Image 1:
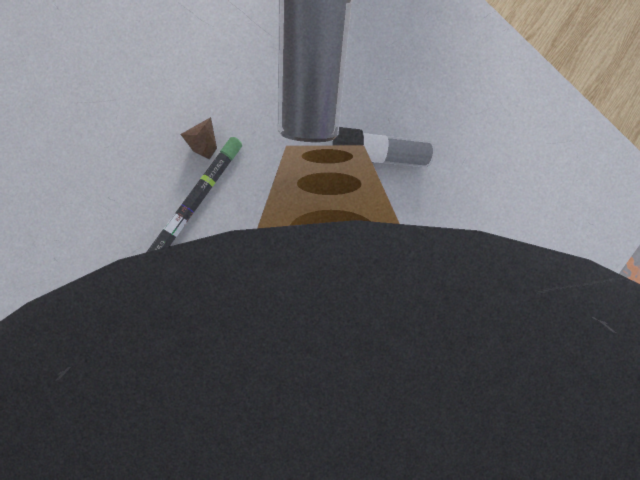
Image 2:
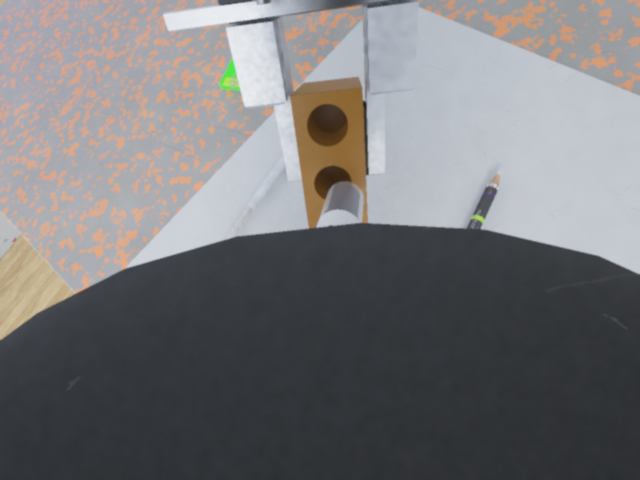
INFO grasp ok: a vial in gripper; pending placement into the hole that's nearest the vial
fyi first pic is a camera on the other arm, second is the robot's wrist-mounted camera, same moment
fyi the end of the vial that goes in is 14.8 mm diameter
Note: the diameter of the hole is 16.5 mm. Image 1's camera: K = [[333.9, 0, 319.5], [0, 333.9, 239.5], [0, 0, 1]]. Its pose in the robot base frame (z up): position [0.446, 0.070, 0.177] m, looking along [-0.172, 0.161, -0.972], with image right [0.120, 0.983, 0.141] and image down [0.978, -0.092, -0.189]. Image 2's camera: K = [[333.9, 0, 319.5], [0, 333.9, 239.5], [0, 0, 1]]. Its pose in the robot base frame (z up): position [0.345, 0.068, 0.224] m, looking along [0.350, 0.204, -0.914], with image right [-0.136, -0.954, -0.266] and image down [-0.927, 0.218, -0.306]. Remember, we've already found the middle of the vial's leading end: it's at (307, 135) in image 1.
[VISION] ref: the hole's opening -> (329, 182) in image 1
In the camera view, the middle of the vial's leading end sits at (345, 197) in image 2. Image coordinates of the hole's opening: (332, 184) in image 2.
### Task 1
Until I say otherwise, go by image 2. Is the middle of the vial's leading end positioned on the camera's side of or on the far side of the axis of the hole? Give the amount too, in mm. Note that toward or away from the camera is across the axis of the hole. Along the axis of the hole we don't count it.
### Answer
Far side, 1 mm
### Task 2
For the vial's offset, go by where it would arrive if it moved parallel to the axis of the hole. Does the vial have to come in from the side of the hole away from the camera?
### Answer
Yes
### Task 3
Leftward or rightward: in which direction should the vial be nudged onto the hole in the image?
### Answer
Leftward
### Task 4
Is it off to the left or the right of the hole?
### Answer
right
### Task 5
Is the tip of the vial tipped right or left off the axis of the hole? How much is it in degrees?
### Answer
Right, 4°
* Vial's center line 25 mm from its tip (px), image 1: (314, 11)
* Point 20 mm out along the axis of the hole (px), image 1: (330, 98)
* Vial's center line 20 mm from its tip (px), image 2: (340, 220)
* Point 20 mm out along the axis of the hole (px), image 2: (331, 203)
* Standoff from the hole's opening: 11 mm
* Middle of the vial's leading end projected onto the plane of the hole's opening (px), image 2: (345, 187)
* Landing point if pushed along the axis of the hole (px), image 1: (308, 180)
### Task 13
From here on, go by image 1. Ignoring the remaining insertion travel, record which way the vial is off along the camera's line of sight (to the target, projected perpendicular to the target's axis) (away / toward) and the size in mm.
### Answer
Away, 2 mm
